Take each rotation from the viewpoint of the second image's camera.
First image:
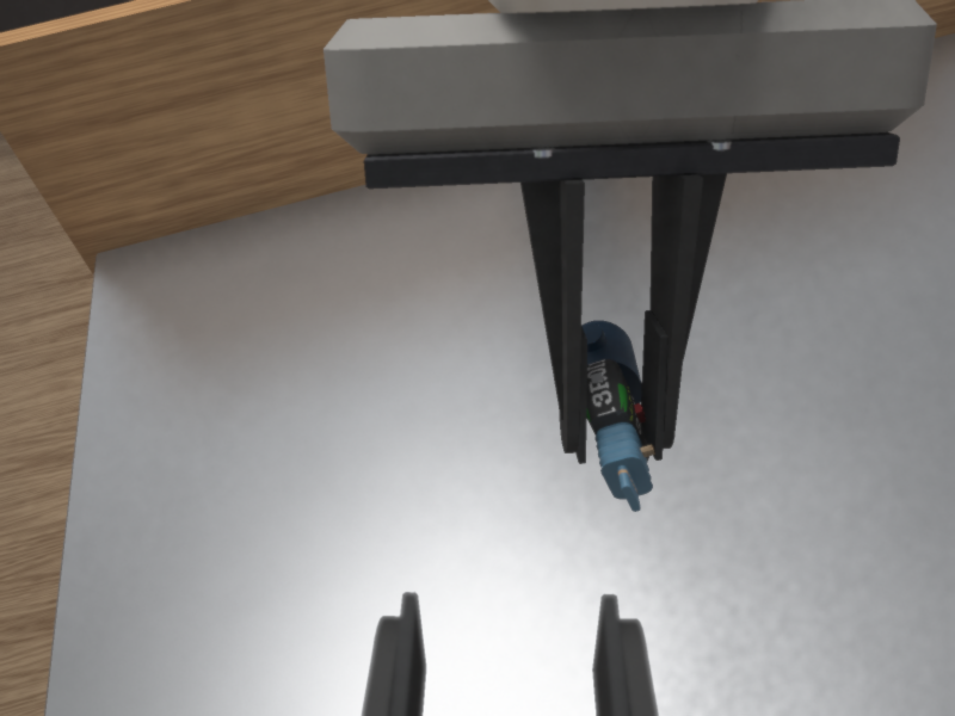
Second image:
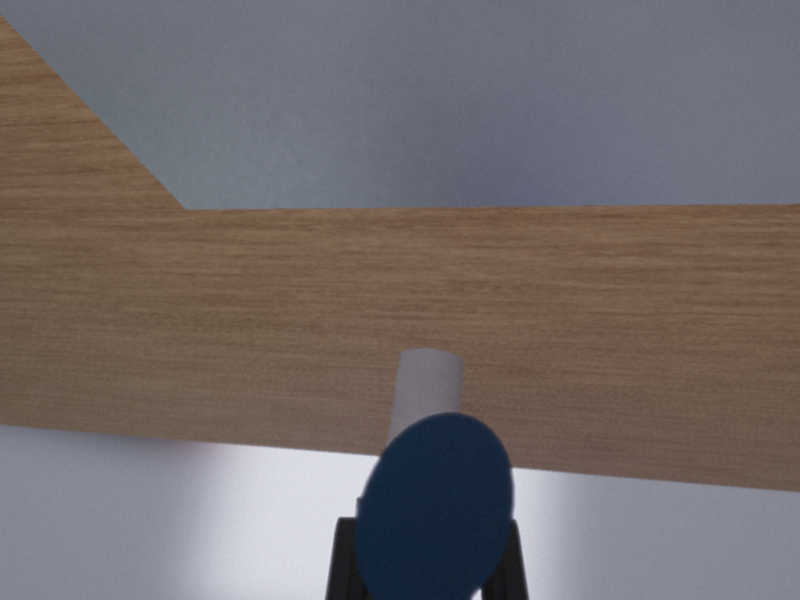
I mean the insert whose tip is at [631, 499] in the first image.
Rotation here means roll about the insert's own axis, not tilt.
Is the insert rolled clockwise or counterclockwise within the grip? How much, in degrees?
clockwise, 21°
